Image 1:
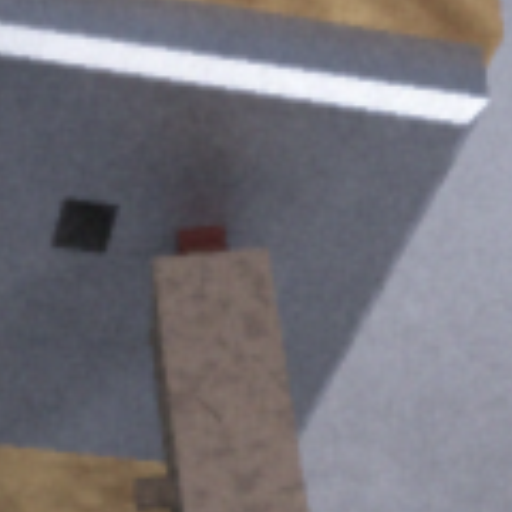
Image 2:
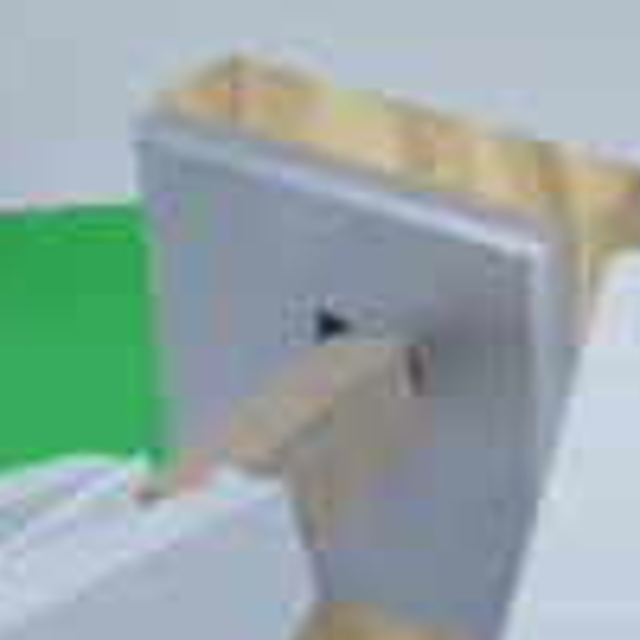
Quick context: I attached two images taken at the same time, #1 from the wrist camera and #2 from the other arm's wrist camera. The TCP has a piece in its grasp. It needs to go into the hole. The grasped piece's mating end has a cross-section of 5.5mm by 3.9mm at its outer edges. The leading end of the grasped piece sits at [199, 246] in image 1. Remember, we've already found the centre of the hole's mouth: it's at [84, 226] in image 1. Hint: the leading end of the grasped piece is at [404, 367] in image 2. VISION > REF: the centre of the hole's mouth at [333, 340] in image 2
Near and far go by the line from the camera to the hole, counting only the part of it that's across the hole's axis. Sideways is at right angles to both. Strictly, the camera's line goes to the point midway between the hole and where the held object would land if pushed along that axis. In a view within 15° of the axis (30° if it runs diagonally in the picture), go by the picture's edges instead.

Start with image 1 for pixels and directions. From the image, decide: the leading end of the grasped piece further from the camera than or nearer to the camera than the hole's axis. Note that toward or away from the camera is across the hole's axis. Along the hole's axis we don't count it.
Further
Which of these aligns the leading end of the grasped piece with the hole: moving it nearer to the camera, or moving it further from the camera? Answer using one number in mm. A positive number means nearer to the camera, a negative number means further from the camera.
2.3
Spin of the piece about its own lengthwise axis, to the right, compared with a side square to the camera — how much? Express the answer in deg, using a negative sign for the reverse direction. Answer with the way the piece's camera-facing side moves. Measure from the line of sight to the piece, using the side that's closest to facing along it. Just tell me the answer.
7
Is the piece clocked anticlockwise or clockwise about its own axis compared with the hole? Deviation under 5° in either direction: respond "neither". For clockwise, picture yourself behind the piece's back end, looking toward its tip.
Anticlockwise
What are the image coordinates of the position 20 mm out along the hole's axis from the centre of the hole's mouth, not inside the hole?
[83, 433]
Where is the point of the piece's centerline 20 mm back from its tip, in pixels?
[228, 453]
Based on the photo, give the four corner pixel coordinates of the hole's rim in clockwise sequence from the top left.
[63, 197], [119, 205], [105, 253], [50, 246]
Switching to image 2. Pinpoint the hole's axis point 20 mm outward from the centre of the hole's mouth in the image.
[211, 418]
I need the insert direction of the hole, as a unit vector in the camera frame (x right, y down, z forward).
[0.49, -0.44, 0.75]
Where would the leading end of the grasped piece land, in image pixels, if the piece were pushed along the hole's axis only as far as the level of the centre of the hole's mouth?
[406, 366]
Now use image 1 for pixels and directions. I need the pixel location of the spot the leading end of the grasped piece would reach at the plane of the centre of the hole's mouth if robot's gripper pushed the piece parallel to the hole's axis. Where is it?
[199, 243]
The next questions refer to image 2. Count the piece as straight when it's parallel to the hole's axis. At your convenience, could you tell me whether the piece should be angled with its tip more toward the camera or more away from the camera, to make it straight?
Toward
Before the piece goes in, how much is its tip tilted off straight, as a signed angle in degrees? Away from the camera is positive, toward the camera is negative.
+4°
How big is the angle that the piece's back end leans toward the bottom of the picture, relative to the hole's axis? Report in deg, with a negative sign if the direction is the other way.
4
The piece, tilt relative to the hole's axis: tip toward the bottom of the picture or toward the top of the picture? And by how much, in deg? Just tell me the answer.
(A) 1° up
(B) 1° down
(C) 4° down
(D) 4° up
D
